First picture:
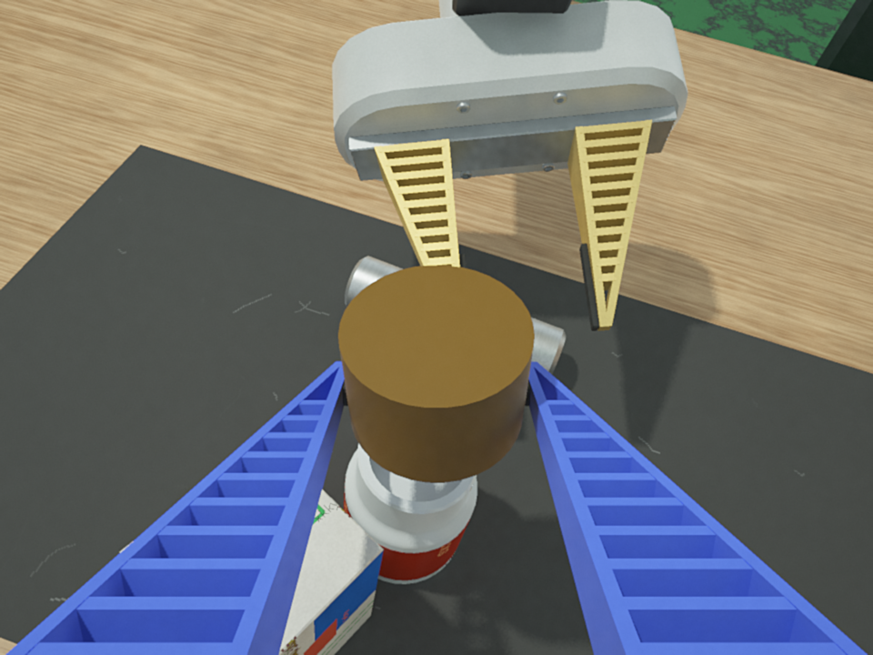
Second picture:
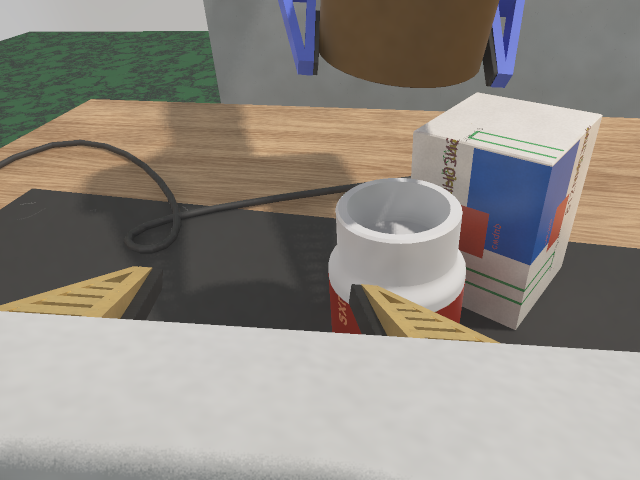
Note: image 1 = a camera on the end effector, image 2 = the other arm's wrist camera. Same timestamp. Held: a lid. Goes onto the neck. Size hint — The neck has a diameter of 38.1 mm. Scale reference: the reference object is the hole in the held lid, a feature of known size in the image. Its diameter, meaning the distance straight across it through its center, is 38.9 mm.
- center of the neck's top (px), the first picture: x=419, y=454
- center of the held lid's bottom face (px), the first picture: x=436, y=408
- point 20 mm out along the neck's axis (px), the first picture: x=426, y=422
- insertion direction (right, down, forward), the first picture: [-0.13, 0.60, 0.79]
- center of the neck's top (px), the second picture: x=397, y=205
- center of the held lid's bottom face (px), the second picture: x=398, y=53
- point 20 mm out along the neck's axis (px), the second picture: x=400, y=144
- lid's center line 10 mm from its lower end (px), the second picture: x=404, y=15
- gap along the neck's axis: 42.6 mm
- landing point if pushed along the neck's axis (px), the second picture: x=394, y=192
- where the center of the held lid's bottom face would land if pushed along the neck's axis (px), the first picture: x=418, y=478
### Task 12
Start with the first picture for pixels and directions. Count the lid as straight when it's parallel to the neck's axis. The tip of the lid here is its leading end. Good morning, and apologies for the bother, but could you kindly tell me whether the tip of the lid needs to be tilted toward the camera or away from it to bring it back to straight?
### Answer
Away
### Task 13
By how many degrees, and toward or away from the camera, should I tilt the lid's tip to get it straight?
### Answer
5 degrees, away from the camera.
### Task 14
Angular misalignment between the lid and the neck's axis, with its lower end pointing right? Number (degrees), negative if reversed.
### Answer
9
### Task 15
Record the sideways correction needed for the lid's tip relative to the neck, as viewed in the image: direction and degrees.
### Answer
Left, 9°
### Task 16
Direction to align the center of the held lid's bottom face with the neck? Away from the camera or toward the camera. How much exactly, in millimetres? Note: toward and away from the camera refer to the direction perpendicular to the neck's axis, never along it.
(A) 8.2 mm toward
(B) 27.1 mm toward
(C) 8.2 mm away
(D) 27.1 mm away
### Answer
C
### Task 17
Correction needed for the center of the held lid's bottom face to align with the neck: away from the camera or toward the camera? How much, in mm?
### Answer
away, 8.2 mm
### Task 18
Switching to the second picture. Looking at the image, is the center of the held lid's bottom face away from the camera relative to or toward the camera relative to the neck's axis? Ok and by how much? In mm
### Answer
away, 8.2 mm
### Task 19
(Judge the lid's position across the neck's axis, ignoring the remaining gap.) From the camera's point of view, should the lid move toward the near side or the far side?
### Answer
Toward the near side.
